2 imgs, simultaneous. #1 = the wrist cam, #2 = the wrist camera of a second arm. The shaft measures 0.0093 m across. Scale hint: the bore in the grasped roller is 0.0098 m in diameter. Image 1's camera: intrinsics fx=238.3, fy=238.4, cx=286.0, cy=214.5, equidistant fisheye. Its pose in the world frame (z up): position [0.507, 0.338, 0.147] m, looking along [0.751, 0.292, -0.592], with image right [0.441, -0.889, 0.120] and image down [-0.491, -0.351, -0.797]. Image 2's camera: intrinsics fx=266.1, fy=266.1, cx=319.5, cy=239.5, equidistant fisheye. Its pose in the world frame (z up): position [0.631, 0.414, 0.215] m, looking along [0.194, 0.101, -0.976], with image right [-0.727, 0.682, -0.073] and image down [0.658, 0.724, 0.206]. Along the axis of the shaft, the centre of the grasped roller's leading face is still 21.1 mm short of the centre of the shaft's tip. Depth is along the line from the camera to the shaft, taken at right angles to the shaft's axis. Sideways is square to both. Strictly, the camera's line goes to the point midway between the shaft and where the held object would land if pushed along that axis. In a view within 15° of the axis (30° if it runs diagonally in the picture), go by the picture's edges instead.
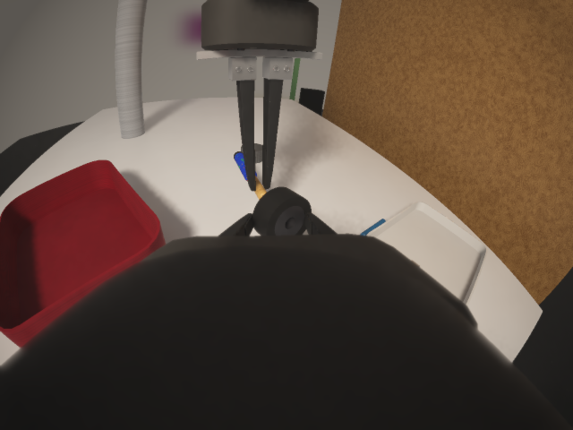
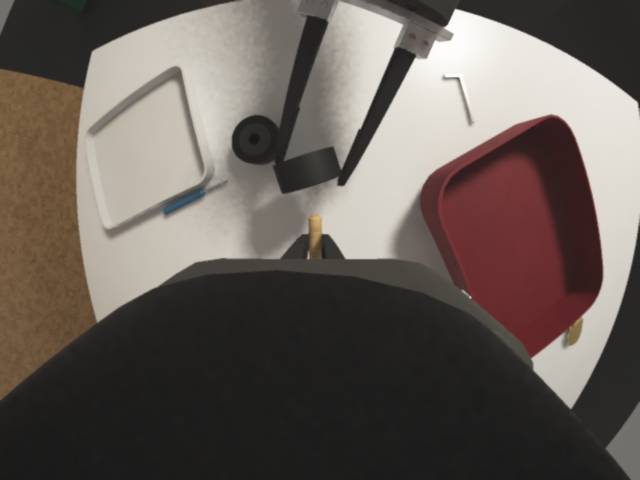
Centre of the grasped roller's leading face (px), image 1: (274,211)
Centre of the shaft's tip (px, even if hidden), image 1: (264,198)
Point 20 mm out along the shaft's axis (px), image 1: (271,210)
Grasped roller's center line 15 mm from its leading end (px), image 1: (286,220)
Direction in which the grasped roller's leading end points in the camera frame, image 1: [-0.61, -0.45, 0.65]
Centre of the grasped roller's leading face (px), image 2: (312,183)
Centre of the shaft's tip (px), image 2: (315,215)
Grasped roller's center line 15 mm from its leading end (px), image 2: (305,162)
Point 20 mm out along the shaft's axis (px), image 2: (315,185)
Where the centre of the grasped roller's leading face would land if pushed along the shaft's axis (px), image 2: (312,214)
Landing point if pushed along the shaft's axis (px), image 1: (267,199)
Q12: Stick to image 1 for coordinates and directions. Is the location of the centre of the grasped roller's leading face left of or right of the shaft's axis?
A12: Right
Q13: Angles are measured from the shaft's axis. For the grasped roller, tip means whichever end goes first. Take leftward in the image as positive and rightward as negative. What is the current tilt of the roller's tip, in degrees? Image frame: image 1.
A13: 15.0°
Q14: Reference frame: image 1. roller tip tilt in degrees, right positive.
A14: -15.0
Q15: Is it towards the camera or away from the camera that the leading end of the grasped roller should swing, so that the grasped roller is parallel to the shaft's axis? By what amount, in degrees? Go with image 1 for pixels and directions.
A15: Away, 9.0°
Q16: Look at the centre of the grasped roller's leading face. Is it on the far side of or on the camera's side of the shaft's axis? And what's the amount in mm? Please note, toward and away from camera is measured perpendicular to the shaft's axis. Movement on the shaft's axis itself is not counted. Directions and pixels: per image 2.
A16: Far side, 1 mm
